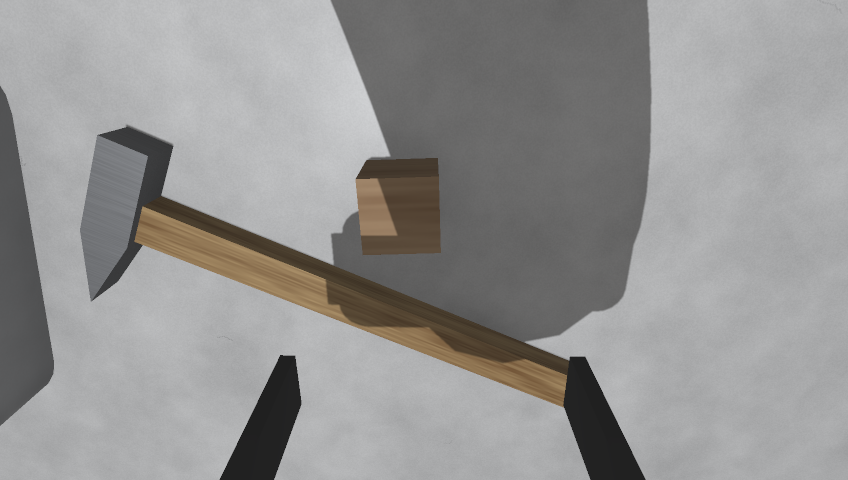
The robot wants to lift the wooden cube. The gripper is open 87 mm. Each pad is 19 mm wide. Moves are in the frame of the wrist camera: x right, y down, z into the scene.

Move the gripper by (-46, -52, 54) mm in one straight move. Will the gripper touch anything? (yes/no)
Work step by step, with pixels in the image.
Path of the gripper's tip: (431, 378) to (325, 224)
Height above the table: 89 mm to 20 mm
After 75 mm, a finger hits the wooden cube at (440, 251).
Answer: yes
